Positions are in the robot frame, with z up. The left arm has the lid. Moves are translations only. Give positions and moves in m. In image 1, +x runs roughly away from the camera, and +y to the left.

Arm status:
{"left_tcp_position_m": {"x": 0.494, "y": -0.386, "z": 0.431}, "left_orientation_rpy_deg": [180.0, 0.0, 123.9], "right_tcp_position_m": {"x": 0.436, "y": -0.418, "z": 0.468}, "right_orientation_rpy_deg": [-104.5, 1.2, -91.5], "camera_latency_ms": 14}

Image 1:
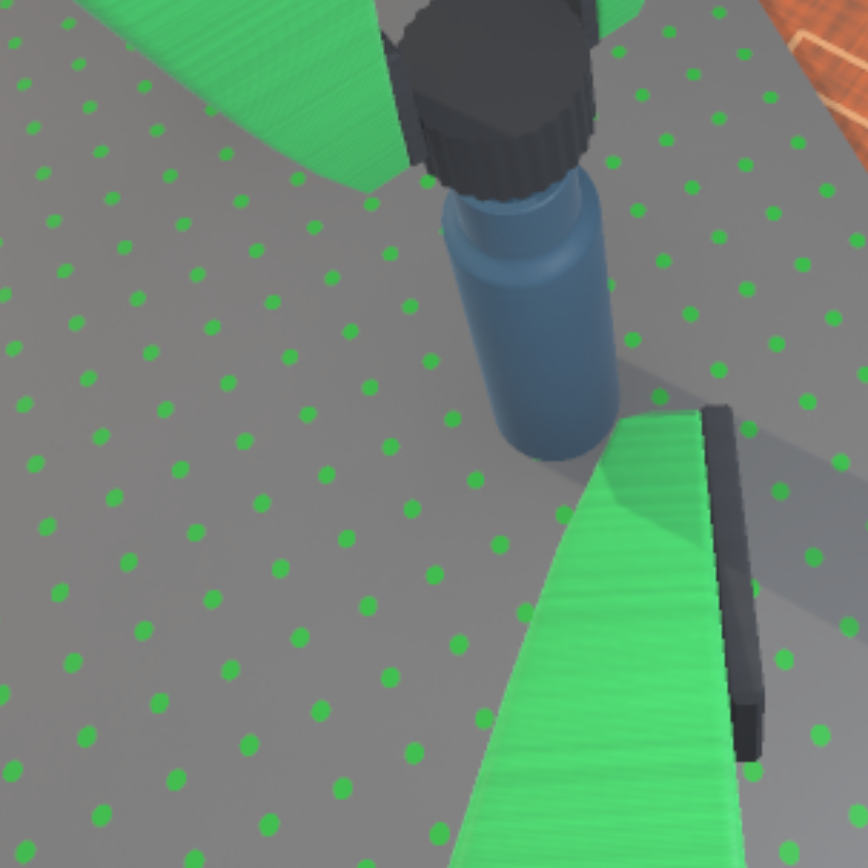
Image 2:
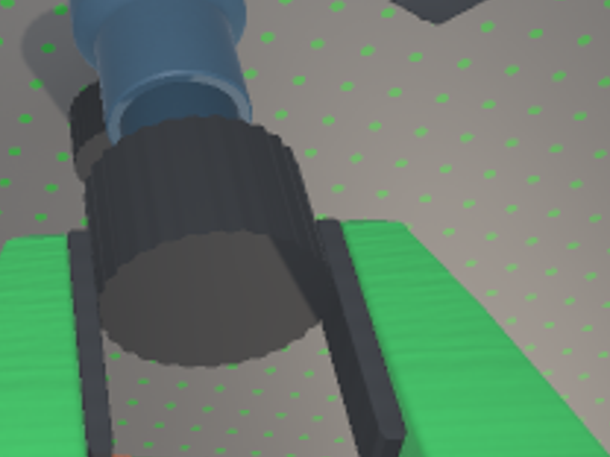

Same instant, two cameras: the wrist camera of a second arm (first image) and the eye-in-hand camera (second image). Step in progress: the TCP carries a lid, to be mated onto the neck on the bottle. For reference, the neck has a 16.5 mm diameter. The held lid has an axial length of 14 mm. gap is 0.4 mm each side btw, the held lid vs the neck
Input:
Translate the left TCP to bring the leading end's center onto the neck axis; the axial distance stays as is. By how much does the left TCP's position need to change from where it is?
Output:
{"x": 0.000, "y": 0.000, "z": 0.000}
